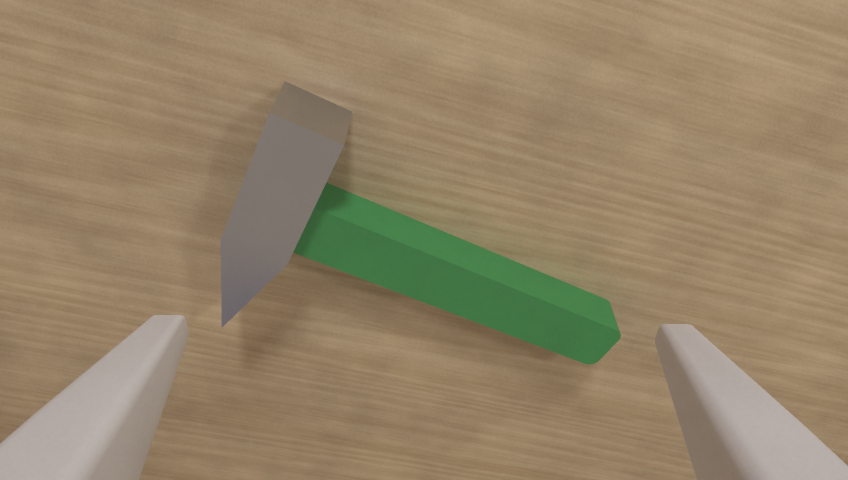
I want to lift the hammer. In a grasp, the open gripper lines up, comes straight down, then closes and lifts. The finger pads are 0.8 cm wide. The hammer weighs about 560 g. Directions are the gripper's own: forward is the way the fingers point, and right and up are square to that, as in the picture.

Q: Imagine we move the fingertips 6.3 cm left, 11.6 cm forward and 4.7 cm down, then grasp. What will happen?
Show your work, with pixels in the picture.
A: Open fingertips: (146, 211) and (403, 216)
Their height above the table: 0.7 cm
Way in: a finger hits the hammer at (404, 244).
Answer: A finger hits the hammer on the way in.

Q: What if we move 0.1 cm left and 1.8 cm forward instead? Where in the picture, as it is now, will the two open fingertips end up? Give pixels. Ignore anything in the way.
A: (206, 274) and (632, 282)

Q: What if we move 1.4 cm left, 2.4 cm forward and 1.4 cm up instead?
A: (148, 215) and (586, 222)

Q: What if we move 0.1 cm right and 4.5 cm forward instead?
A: (240, 215) and (616, 222)

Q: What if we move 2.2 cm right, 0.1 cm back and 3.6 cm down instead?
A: (297, 426) and (709, 433)
